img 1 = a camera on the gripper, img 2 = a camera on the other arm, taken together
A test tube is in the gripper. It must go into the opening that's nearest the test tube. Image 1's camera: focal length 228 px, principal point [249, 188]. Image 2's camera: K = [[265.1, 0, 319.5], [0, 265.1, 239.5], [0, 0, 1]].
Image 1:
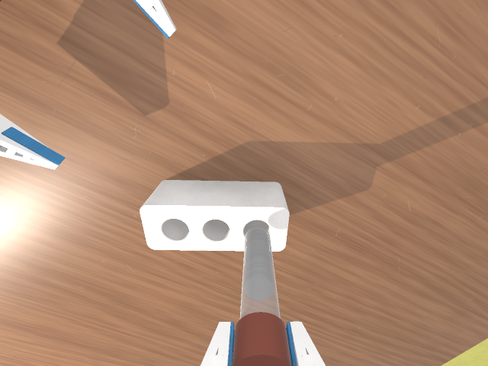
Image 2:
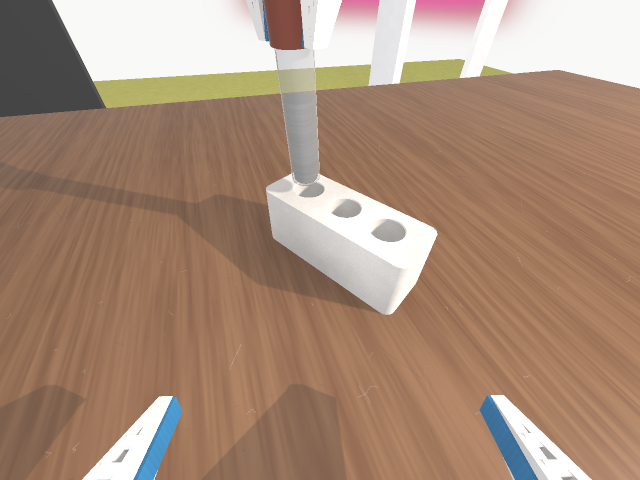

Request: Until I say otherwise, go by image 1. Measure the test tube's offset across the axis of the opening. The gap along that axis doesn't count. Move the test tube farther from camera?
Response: Yes
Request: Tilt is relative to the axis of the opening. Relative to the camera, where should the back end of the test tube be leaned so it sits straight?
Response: Away from the camera
